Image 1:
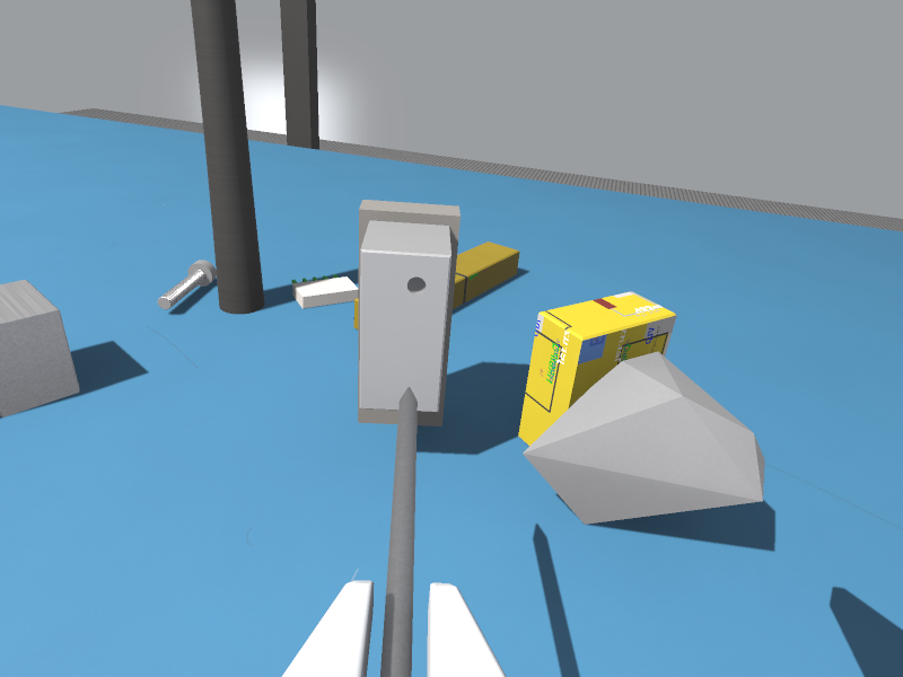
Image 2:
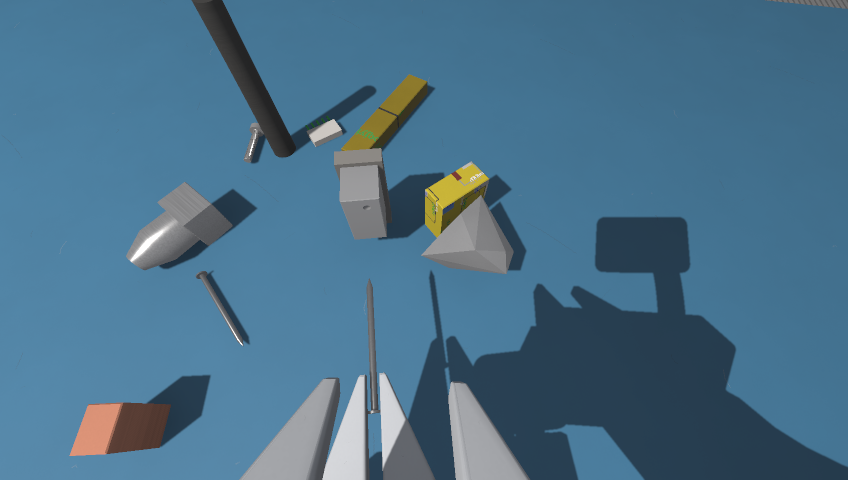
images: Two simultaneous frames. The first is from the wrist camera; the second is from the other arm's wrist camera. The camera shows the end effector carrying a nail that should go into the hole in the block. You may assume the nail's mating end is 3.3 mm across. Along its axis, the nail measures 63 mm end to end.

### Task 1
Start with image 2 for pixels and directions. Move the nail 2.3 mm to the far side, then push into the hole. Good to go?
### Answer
Not yet. That move goes the wrong way. Move the nail 2.3 mm to the near side. Then slide it straight in.
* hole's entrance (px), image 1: (416, 285)
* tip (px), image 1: (409, 387)
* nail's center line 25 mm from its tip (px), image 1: (404, 479)
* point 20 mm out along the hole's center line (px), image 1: (414, 322)
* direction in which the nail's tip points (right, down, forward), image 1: [-0.04, -0.47, 0.88]
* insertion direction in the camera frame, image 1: [-0.03, -0.47, 0.88]
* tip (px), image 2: (369, 278)
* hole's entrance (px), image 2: (367, 207)
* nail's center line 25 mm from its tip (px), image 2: (371, 326)
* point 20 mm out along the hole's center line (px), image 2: (367, 238)
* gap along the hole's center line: 42.7 mm
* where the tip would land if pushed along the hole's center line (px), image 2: (367, 209)
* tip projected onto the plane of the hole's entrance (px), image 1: (414, 294)
